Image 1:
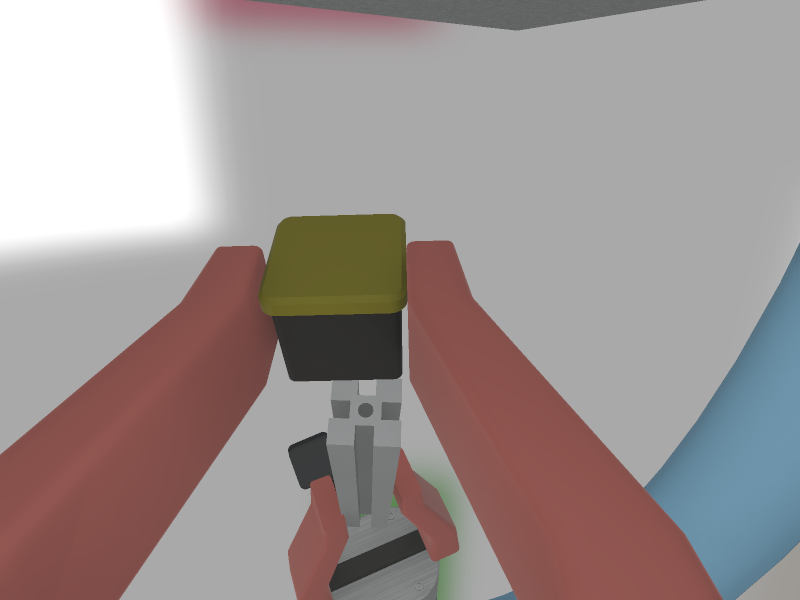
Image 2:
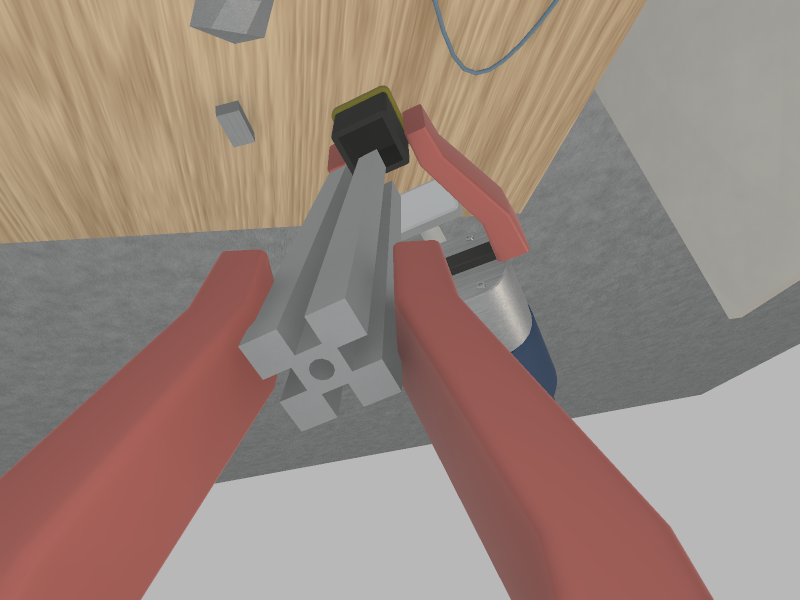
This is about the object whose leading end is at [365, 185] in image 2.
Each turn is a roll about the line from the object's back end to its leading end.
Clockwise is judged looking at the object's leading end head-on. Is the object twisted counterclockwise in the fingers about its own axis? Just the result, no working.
No
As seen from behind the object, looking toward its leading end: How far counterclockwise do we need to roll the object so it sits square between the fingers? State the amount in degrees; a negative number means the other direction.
-23
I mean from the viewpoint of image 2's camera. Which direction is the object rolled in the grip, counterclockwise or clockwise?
Counterclockwise
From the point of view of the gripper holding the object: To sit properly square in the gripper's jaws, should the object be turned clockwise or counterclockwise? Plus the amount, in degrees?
23° clockwise
